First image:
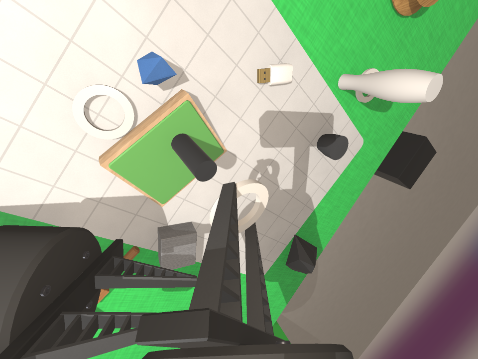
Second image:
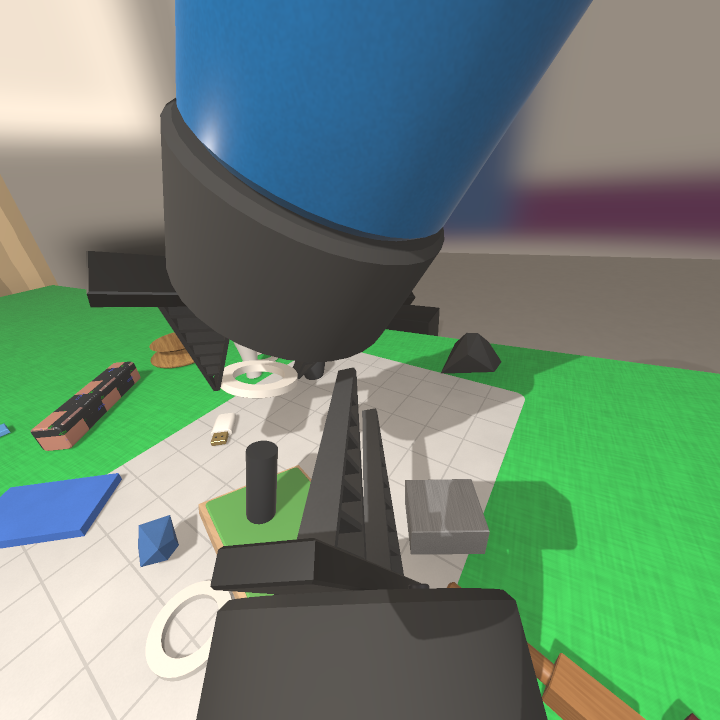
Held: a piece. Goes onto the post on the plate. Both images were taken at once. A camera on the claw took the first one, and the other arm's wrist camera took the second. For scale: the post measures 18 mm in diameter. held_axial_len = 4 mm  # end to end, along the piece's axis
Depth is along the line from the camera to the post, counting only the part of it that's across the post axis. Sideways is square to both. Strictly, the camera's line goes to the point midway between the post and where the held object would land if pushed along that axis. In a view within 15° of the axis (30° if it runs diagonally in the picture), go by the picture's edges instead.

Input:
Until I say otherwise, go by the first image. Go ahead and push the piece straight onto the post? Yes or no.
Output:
Yes. It's lined up and straight, so push it straight on.
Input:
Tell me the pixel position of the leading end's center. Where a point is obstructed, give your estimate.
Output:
(238, 206)
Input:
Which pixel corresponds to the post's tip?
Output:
(206, 171)
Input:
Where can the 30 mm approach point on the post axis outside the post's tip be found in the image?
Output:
(227, 195)
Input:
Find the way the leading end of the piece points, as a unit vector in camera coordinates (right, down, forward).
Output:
[-0.55, -0.54, 0.63]
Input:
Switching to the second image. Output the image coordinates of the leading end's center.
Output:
(259, 381)
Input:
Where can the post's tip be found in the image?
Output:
(262, 449)
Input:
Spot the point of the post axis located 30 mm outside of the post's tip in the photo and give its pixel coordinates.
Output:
(262, 404)
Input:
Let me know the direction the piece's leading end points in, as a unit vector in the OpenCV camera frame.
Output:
[-0.12, 0.93, 0.34]
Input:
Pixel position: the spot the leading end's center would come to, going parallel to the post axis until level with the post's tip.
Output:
(258, 450)
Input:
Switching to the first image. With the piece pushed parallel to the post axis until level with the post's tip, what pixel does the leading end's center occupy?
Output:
(205, 169)
